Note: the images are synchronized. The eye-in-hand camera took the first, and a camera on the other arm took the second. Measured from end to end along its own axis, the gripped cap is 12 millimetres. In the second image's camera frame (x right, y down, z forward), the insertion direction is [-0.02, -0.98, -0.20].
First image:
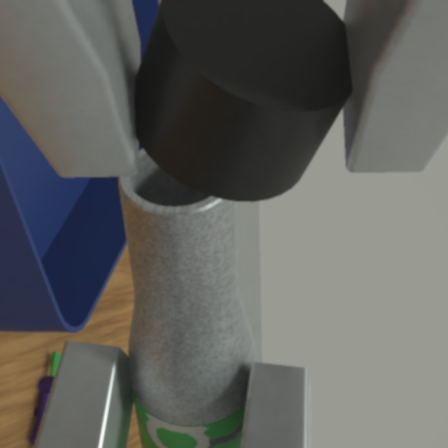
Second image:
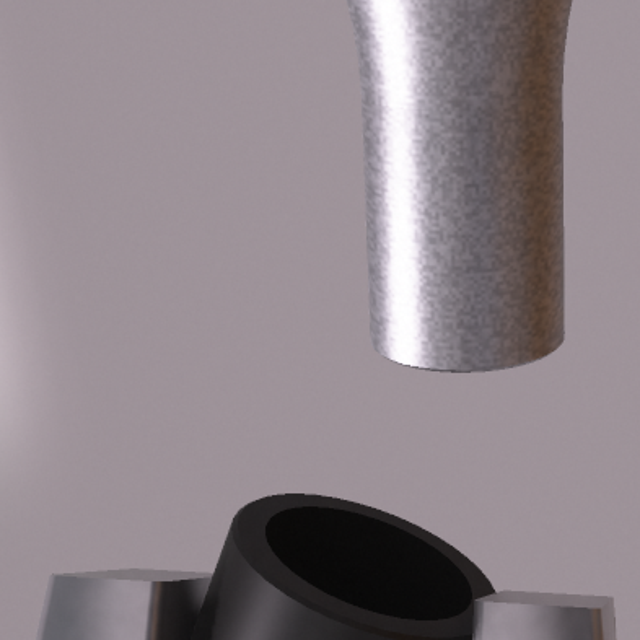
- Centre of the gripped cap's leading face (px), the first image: [220, 128]
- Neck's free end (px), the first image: [176, 174]
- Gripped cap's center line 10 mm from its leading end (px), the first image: [255, 53]
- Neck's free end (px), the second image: [467, 339]
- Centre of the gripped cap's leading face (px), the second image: [369, 560]
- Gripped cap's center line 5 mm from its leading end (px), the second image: [344, 627]
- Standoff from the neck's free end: 12.6 mm
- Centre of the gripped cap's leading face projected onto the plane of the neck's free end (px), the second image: [362, 379]
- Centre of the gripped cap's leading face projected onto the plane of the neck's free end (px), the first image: [224, 223]
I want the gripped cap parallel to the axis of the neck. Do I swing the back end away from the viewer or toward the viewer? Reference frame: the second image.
Away
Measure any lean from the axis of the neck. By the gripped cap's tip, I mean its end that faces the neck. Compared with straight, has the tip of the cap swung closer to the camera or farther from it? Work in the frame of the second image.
farther
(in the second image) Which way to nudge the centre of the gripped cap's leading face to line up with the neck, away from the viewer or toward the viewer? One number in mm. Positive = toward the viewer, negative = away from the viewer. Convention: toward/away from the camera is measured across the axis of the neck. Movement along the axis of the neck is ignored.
-7.1
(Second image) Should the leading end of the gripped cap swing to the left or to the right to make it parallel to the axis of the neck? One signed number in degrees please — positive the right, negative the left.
-21
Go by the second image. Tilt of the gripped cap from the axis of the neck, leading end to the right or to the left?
Right
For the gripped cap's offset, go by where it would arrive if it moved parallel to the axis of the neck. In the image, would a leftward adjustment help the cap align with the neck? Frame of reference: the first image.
Yes
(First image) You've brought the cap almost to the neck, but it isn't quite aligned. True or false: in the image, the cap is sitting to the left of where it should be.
False
